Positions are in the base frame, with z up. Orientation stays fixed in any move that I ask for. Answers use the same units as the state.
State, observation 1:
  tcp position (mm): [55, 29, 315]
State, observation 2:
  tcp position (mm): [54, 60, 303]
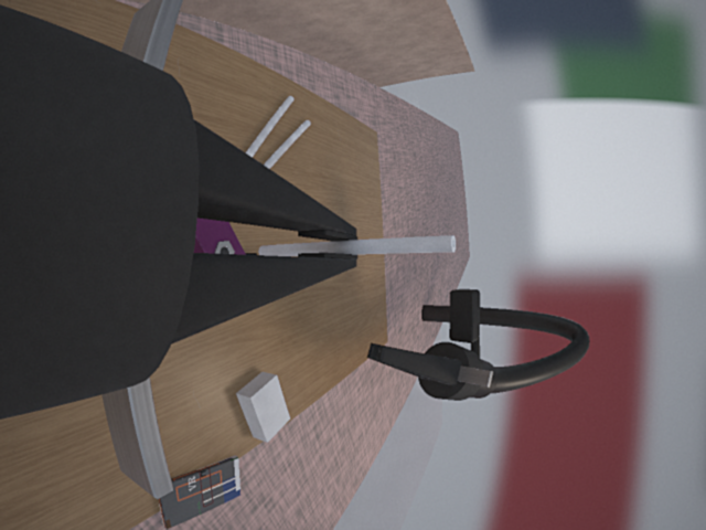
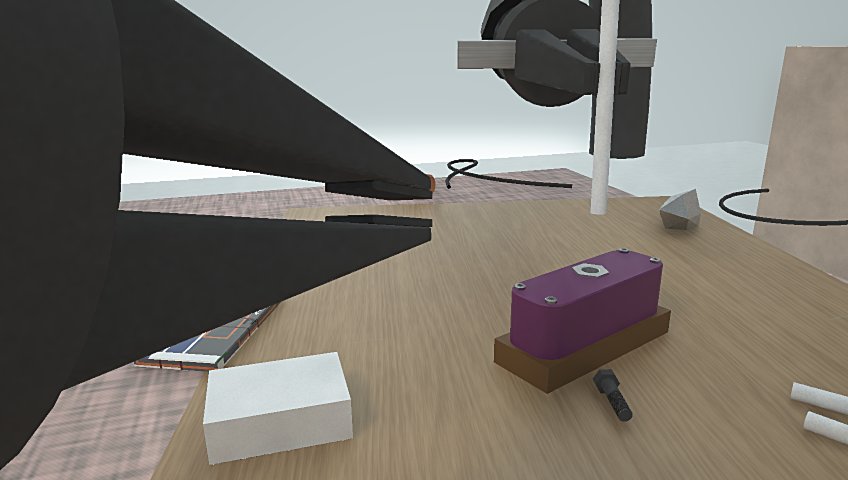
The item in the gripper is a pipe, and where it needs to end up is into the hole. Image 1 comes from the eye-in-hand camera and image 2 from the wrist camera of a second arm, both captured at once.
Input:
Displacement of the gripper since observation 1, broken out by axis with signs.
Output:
[-1, 31, -12]
